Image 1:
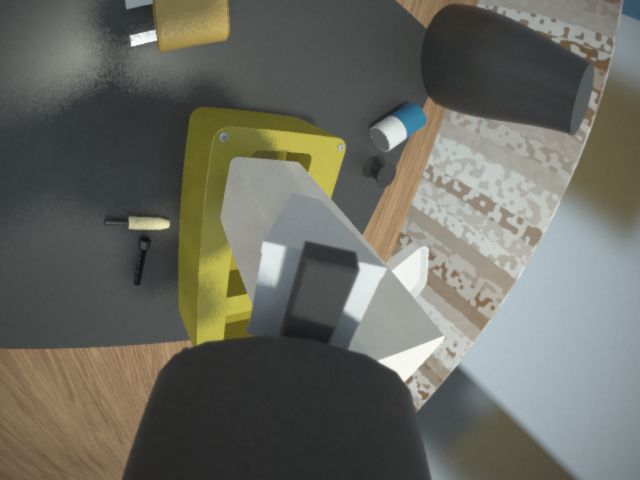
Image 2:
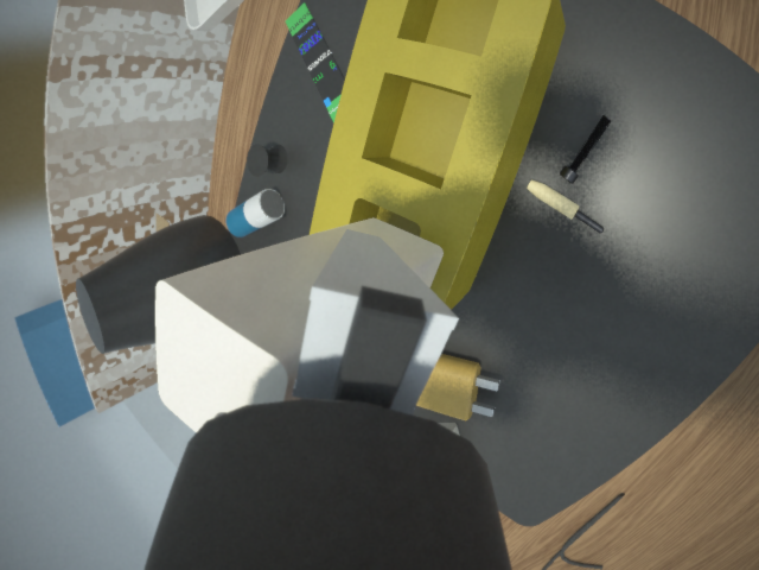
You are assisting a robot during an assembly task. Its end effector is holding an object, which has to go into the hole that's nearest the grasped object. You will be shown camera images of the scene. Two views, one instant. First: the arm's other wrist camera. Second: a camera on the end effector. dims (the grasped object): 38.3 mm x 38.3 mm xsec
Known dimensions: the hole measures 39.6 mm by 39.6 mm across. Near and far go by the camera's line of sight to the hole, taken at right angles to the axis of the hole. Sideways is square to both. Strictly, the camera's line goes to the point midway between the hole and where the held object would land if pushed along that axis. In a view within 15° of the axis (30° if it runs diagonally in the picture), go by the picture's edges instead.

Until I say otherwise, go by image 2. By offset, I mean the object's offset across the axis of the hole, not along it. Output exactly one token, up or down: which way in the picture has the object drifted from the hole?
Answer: down
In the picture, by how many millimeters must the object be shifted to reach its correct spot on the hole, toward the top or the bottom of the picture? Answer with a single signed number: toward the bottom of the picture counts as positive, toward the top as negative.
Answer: -14 mm
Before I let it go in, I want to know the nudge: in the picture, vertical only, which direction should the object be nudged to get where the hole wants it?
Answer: Up
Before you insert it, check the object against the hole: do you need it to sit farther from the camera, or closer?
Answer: Farther
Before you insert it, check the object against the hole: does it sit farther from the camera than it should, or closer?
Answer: Closer
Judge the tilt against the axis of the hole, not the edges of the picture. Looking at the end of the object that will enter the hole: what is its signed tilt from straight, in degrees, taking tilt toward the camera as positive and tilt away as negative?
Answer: -8.4°
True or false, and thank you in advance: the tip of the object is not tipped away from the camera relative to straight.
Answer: False
